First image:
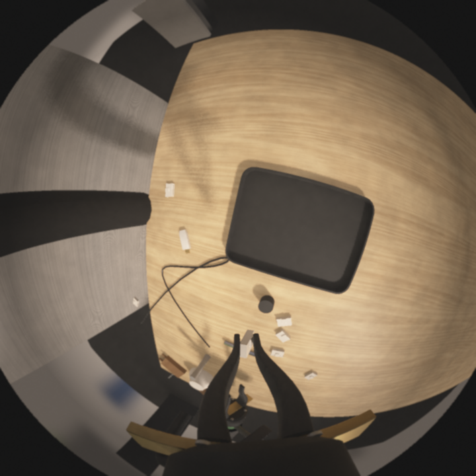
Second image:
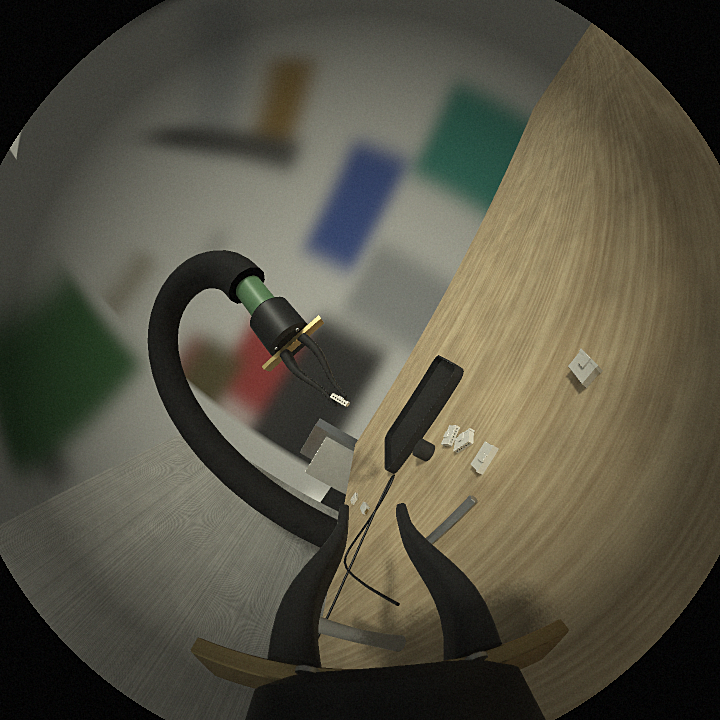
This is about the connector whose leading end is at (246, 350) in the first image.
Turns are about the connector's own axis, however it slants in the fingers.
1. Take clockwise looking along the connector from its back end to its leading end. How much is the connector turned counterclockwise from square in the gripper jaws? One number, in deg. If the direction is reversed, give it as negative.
-18.4
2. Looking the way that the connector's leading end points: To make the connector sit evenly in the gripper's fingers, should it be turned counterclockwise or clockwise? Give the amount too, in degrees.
18.4° counterclockwise
